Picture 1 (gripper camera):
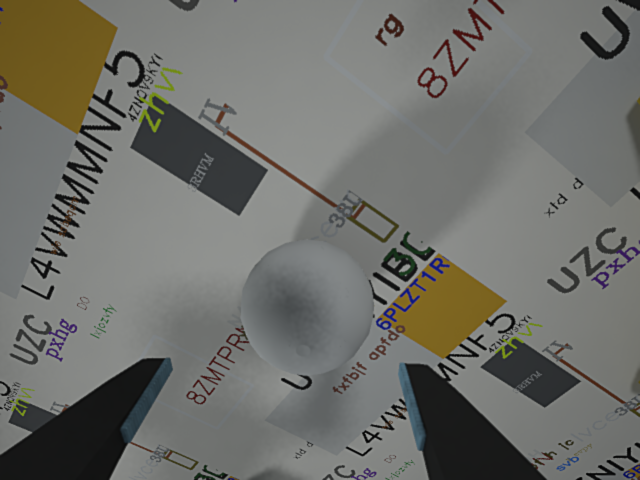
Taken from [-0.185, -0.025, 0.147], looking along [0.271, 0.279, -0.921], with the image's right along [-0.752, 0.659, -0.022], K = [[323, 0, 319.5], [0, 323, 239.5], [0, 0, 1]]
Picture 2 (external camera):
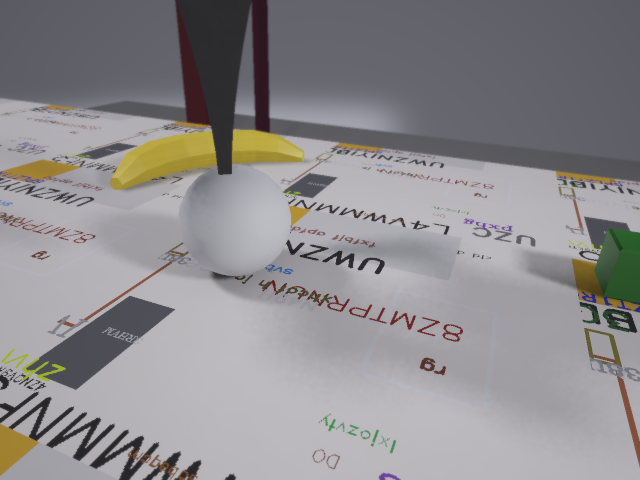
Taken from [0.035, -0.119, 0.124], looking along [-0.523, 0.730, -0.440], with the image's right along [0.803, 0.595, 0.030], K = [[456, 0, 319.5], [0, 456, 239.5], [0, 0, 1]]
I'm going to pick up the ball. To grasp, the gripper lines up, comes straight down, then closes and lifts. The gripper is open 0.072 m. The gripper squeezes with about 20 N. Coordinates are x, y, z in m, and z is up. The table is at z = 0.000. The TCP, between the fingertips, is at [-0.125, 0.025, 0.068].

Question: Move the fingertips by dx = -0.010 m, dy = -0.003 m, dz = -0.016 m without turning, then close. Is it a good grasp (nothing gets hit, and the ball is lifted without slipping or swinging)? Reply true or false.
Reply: false

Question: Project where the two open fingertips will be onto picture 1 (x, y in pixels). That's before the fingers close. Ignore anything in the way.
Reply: [202, 310] and [406, 314]

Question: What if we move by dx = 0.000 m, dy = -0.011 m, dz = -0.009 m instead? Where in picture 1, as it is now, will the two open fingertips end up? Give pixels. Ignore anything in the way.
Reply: [159, 323] and [373, 327]

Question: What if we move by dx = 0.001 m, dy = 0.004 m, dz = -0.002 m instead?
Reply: [181, 368] and [401, 372]

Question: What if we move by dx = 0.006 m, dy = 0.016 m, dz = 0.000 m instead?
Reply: [199, 401] and [412, 406]

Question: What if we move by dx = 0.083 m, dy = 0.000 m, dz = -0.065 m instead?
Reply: [131, 351] and [256, 353]
